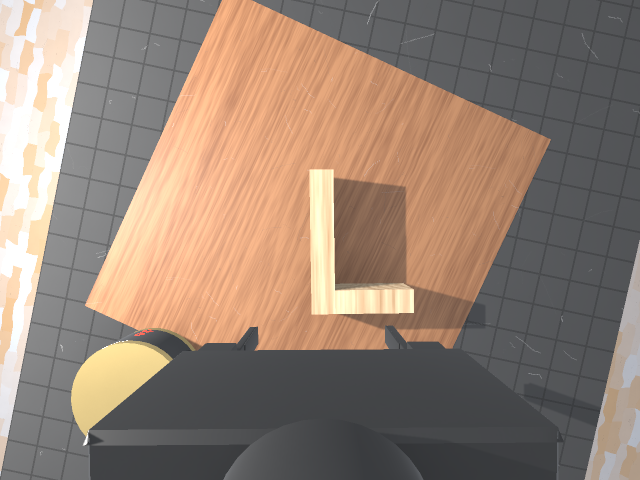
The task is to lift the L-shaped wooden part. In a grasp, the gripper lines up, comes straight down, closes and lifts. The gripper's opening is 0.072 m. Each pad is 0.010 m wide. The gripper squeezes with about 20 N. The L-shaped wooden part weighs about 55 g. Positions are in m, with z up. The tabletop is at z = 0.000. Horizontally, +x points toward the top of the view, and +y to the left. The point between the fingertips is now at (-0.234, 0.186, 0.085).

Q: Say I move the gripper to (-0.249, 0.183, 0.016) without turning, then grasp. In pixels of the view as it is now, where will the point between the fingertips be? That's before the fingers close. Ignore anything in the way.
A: (325, 322)

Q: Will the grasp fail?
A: Yes
